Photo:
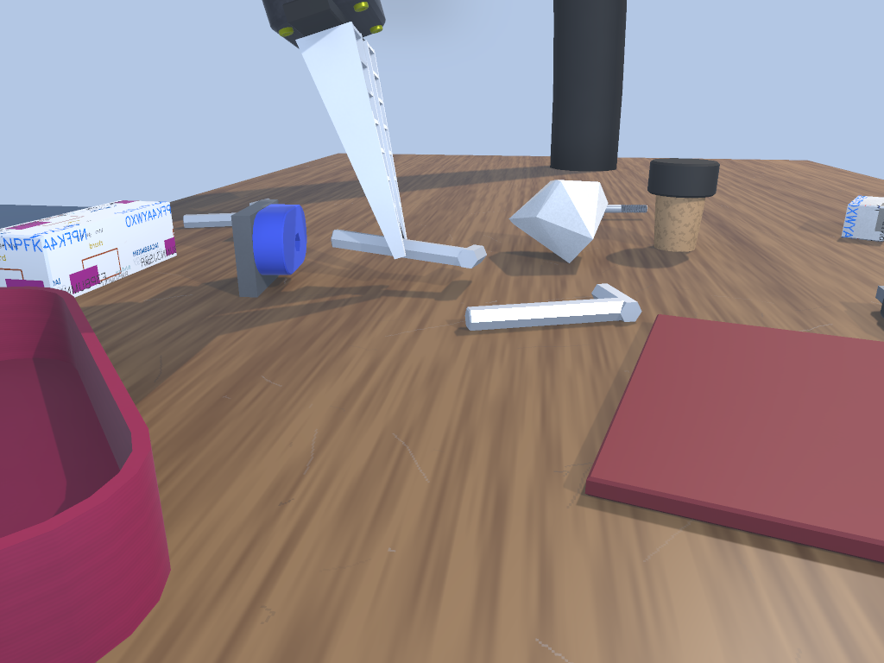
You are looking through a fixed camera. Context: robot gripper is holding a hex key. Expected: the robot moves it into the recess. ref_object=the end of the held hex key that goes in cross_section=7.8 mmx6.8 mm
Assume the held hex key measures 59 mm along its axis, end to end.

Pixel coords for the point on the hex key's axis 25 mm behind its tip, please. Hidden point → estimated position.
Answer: [394, 246]
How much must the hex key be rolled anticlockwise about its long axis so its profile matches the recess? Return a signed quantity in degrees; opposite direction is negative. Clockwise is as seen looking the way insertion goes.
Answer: 7
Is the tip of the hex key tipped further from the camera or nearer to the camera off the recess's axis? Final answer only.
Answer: further
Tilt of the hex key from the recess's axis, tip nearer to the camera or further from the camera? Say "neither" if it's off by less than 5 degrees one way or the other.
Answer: further
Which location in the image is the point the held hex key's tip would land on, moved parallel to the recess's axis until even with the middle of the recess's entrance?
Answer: [298, 237]
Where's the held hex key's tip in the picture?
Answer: [334, 237]
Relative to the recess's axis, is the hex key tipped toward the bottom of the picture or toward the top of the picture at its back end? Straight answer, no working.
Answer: down
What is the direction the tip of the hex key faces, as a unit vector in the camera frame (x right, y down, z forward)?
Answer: [-0.97, -0.16, 0.18]
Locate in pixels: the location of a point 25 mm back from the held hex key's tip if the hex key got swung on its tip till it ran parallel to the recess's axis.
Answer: [397, 238]
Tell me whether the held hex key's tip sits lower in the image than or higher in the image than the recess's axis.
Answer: higher
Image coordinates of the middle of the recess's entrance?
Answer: [297, 243]
